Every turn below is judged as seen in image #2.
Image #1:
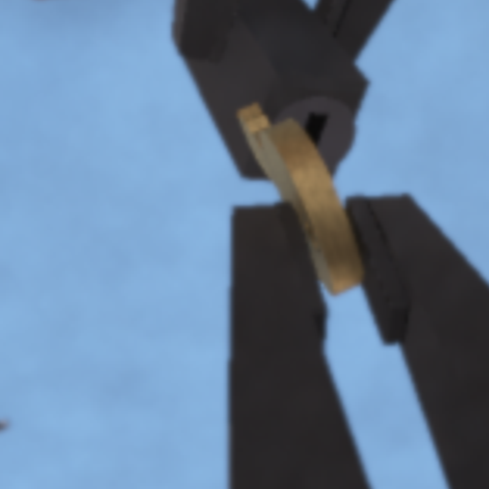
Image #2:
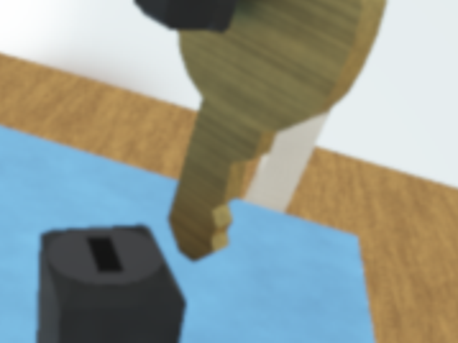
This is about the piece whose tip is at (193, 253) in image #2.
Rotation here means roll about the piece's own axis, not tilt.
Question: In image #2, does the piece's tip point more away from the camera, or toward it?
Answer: away
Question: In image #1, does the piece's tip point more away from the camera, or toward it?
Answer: away
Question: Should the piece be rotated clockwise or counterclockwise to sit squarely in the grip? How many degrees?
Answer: 18.1° clockwise
